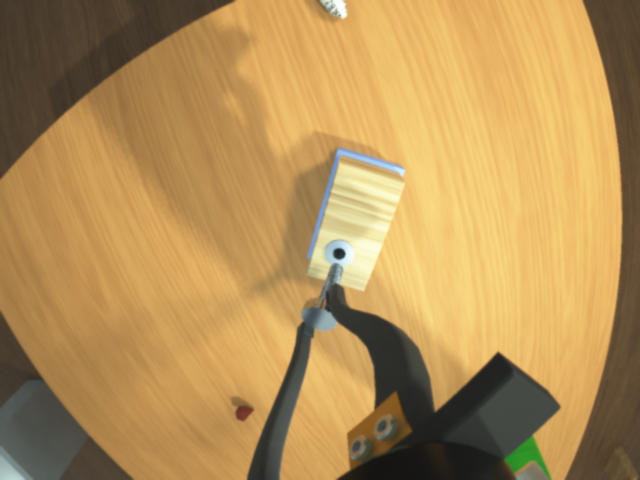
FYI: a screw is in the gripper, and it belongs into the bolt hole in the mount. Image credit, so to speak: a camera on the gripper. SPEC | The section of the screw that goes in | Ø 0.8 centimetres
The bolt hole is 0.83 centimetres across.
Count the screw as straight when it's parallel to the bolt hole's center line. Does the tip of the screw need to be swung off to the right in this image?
No.
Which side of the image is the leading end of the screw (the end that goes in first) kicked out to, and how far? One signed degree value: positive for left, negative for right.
-8°
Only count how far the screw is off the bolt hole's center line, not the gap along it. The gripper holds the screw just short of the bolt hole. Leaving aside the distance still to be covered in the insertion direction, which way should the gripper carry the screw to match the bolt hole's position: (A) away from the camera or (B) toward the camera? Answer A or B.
B
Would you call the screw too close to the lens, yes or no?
No
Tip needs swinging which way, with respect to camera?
Away from the camera.
